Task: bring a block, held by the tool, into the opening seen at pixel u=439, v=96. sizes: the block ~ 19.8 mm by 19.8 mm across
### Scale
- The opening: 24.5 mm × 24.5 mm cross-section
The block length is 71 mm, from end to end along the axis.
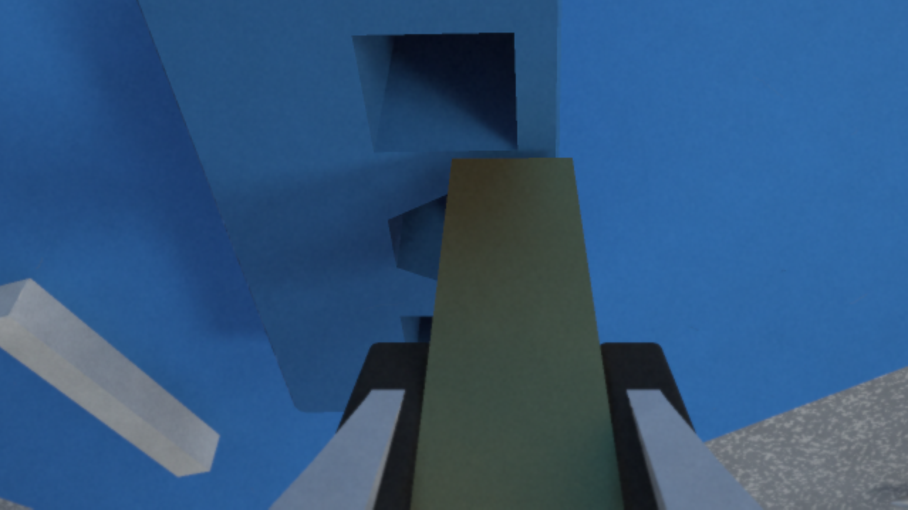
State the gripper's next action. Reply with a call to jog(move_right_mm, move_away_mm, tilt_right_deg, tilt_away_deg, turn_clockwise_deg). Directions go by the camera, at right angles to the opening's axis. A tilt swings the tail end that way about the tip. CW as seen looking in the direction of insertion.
jog(-12.9, -18.8, 0, 15, -1)

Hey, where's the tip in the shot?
[512, 208]

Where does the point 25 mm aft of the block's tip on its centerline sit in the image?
[513, 302]

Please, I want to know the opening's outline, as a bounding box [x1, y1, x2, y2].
[351, 32, 517, 152]

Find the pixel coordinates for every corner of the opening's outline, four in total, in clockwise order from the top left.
[351, 35], [514, 32], [517, 150], [373, 152]

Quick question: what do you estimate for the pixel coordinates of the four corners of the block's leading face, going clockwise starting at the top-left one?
[451, 157], [572, 156], [569, 255], [456, 256]

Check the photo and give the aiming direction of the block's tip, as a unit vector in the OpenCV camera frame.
[-0.01, -0.45, 0.89]

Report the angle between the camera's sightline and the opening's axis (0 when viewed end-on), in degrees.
40.4

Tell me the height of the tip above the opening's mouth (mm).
6.3

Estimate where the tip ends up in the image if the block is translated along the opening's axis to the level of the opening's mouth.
[512, 181]

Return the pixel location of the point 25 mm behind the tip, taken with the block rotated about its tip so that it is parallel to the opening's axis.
[511, 333]
